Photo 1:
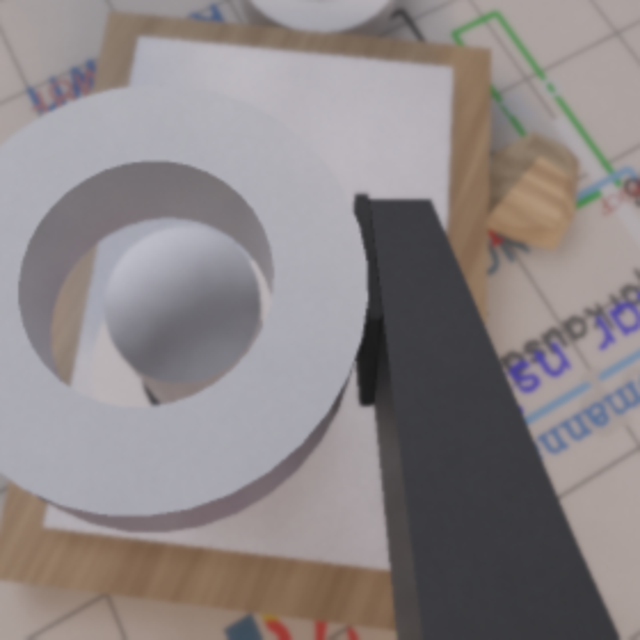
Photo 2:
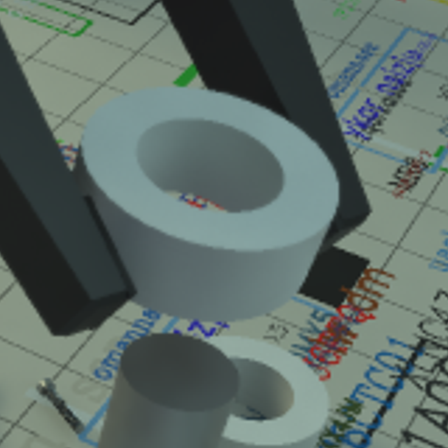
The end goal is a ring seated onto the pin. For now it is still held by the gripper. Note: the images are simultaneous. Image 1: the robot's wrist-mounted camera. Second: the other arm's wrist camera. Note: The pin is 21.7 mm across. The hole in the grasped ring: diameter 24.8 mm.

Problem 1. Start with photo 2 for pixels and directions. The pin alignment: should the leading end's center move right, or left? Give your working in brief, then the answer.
Leading end at [183, 237], pin at [179, 370]
Gap along the axis ≈ 24.7 mm
Pushed straight on, it lands at [152, 346]
Its miss has a component of 33.2 px left
Scale that way ≈ 5.58 px/mm
Offset = 33.2 / 5.58 = 5.9 mm
Answer: Right
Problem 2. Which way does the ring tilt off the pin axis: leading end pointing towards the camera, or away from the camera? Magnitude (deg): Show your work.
Leading end at [183, 237]
10 mm back along its center line: [199, 191]
If it were straight, that would be at [197, 188]
The difference has a component of 1.8 px towards the camera
At about 3.26 px/mm, that's 1.8 / 3.26 = 0.6 mm
Its back end leans asin(0.6 / 10) = 3° that way, so its leading end points away from the camera
Answer: 3 deg away
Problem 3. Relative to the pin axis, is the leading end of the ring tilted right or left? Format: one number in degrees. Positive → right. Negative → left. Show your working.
Leading end at [183, 237]
10 mm back along its center line: [199, 191]
If it were straight, that would be at [197, 188]
The difference has a component of 3.6 px right
At about 6.06 px/mm, that's 3.6 / 6.06 = 0.6 mm
Its back end leans asin(0.6 / 10) = 3° that way, so its leading end points left
Answer: -3
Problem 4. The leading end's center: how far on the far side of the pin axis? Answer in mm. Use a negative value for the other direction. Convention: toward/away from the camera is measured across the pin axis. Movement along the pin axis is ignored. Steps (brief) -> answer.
Photo 2: leading end at [183, 237], pin at [179, 370]
Photo 1: leading end at [163, 322], pin at [182, 302]
Let g be the gap along the axis, d the offset away from photo 2's camera, and s the offset to the right in photo 2
s ≈ -5.9 mm
In photo 2 it looks 22.3 mm out along the axis: 0.78 g + 0.63 d + 0.01 s = 22.3
In photo 1 it looks -2.8 mm across the axis (right is positive): -0.95 d - 0.32 s = -2.8
Solving: g = 24.7 mm, d = 4.9 mm
Answer: 4.9
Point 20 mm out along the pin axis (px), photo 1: [168, 264]
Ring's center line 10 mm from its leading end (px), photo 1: [153, 294]
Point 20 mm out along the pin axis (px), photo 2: [206, 283]
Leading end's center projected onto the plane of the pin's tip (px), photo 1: [182, 359]
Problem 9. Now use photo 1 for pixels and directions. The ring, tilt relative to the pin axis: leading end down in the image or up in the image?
Down
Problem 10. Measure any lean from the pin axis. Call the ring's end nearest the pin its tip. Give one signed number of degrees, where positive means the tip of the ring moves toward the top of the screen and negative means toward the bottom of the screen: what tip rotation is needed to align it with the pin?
5
